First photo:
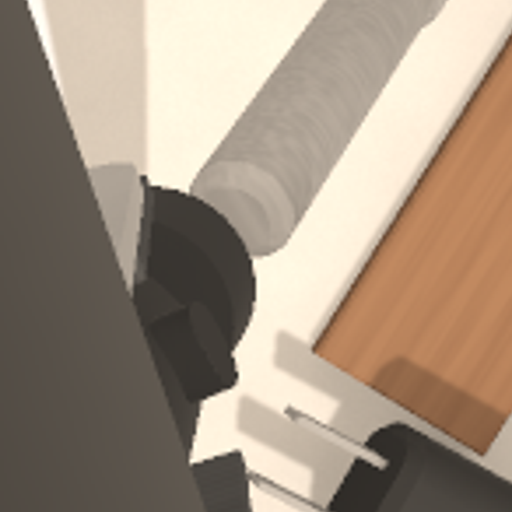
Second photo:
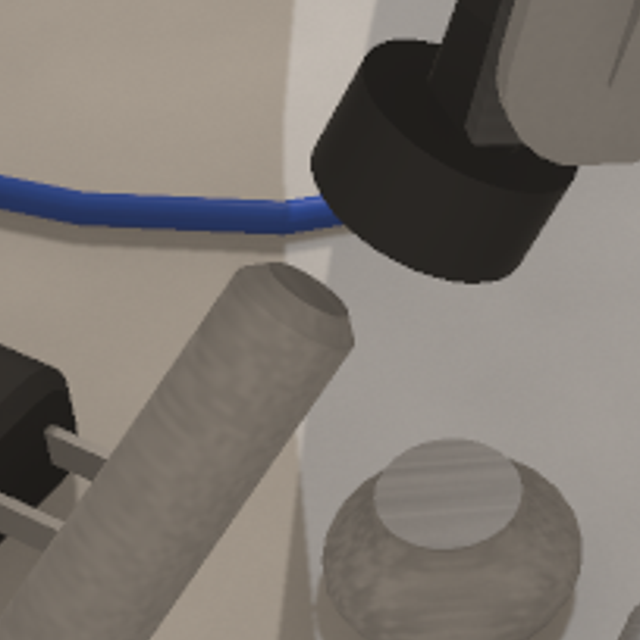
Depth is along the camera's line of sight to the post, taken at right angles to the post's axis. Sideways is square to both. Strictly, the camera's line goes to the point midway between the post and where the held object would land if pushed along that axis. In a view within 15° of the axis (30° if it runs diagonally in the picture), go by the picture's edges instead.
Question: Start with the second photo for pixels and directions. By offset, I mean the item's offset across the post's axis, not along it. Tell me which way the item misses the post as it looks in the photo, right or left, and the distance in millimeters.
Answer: Right, 4 millimeters

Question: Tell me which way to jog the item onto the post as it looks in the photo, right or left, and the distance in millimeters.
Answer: Left, 4 millimeters

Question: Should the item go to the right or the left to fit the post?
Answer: It should go to the left.

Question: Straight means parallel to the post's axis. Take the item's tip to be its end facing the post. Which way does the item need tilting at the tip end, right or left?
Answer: Left

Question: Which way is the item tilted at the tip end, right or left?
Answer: Right

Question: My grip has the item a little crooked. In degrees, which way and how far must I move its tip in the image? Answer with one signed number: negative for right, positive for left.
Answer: 4°

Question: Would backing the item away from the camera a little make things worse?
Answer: Yes

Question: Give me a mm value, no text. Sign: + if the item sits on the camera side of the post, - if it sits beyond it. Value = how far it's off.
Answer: -3

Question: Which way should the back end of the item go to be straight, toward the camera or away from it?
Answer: Away from the camera, by 17°.
